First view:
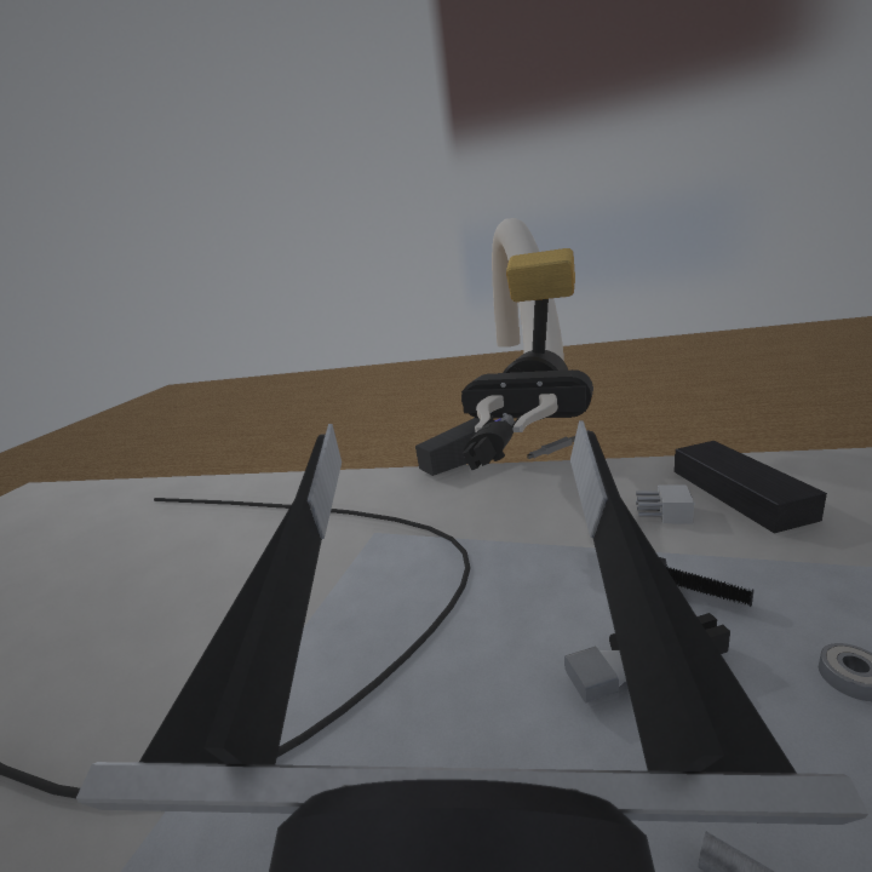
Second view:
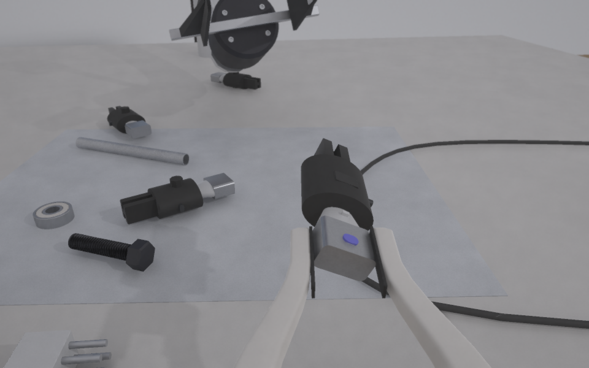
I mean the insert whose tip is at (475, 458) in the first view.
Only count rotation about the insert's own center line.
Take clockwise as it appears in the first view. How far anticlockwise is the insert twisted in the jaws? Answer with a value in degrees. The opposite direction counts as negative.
24

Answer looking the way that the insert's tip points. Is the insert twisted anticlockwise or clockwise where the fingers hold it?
Clockwise

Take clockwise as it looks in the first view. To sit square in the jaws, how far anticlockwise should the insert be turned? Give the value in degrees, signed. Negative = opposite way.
-24

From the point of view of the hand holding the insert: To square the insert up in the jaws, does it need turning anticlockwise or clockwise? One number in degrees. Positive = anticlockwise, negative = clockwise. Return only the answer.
24
